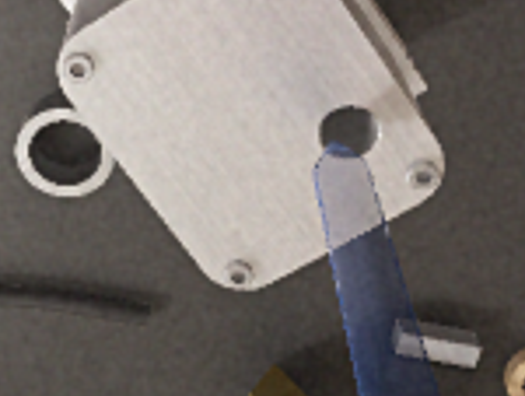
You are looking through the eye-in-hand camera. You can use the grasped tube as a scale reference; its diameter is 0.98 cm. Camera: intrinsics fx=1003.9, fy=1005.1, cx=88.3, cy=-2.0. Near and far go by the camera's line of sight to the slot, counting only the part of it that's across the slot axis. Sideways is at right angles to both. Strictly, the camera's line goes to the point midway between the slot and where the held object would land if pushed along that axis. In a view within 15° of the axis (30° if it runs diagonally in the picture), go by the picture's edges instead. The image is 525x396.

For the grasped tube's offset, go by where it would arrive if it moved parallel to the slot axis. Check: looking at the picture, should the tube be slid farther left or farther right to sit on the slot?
Farther right
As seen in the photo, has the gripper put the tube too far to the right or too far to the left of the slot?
It has put it too far to the left.
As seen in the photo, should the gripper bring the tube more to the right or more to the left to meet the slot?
It should bring it more to the right.
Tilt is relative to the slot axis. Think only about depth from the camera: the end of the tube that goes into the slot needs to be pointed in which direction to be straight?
Away from the camera
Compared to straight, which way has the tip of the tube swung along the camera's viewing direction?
Toward the camera
